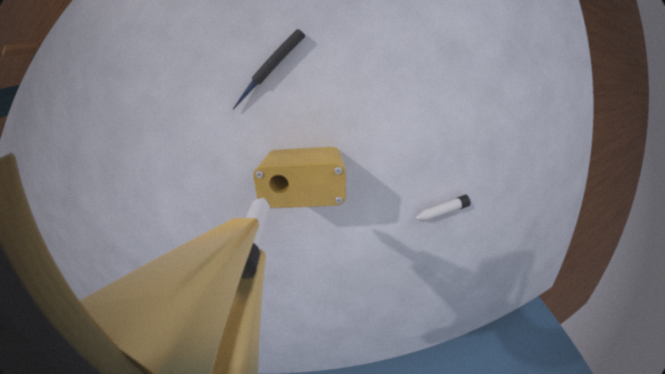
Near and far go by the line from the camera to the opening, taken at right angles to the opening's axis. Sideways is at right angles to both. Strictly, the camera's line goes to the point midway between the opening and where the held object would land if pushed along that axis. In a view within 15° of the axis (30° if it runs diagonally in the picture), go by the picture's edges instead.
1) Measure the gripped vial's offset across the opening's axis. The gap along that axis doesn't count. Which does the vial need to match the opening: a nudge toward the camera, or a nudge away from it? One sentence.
It needs a nudge toward the camera.
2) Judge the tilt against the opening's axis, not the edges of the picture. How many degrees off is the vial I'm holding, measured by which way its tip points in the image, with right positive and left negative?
-3°
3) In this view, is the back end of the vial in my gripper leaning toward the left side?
No
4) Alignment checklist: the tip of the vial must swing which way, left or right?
right
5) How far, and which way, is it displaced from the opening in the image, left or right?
5 mm left
